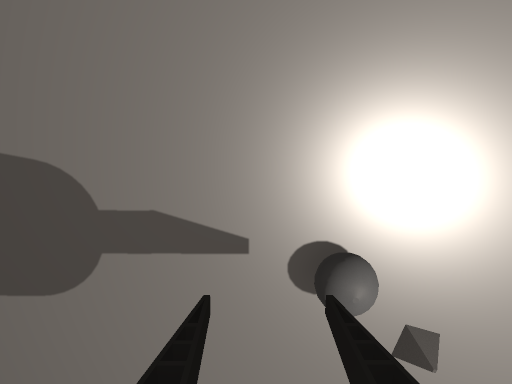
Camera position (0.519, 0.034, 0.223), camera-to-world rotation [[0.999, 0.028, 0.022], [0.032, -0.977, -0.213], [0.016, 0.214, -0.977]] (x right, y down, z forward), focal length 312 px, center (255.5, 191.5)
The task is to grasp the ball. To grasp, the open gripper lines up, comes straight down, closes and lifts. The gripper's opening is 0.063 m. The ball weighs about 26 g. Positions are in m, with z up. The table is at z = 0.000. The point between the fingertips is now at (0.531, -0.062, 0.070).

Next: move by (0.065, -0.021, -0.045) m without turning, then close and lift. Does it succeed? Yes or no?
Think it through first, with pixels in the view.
Open fingertips: (310, 296) and (399, 296)
Their height above the table: 0.025 m
Way in: clear.
The fingers overlap it by 0.019 m from their tips.
Width at the pads: 0.042 m
Once gripped, the pads press on it about 15° from head-on.
Weight: about 26 g
Center of mass: (345, 283), 0.008 m horizontally from the middle of where it's gripped
The pads can hold that.
Answer: Yes

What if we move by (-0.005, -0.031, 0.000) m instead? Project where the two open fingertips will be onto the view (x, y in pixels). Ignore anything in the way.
(202, 353) and (313, 352)

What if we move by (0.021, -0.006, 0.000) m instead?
(248, 314) and (362, 314)
